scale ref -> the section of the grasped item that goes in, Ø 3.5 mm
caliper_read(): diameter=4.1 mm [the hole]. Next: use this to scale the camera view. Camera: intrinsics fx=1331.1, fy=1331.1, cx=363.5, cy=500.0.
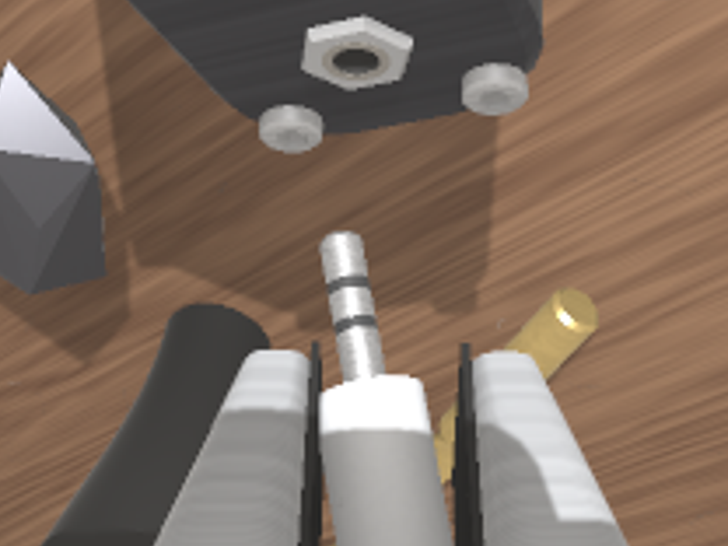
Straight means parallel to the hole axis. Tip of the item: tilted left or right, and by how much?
Left by 10°
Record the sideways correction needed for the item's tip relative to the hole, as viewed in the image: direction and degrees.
Right, 10°
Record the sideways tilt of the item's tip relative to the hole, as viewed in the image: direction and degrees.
Left, 10°
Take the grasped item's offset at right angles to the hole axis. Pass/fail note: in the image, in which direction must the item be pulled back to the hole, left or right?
Right
